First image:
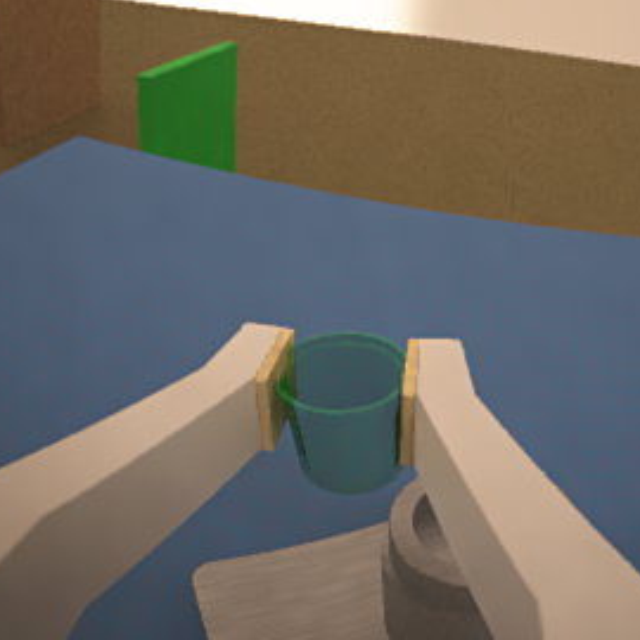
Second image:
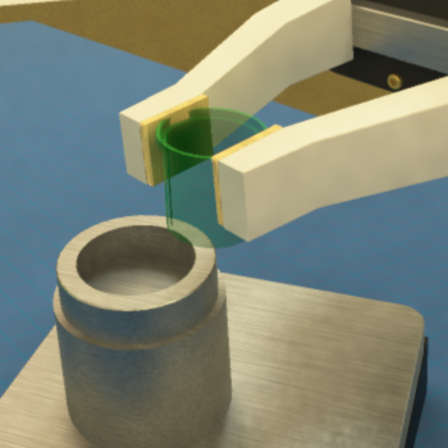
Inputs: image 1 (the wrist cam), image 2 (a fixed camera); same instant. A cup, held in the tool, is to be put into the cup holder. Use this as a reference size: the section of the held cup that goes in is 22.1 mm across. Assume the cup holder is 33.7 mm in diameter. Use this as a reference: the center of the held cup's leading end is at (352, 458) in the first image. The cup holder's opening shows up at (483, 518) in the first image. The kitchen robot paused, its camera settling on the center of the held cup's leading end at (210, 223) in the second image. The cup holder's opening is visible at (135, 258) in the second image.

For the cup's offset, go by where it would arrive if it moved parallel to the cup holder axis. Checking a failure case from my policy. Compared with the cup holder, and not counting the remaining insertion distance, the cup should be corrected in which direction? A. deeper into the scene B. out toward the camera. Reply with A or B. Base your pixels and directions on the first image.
A

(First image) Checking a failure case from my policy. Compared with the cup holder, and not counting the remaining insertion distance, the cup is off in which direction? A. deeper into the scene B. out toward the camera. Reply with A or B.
B

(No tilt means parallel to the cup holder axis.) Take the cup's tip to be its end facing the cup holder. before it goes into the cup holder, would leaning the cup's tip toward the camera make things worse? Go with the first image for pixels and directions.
no

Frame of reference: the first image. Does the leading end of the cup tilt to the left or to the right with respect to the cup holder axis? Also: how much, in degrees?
Right, 2°

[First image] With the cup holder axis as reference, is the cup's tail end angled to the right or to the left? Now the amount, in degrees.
Left, 2°
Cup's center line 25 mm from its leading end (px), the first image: (341, 370)
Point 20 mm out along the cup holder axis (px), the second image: (129, 196)
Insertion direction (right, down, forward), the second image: [0.09, 0.93, 0.34]
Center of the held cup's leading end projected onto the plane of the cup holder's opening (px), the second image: (216, 300)
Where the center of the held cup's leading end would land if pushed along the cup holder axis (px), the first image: (357, 524)

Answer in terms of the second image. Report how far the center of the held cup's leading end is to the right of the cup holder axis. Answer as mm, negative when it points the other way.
+20.5
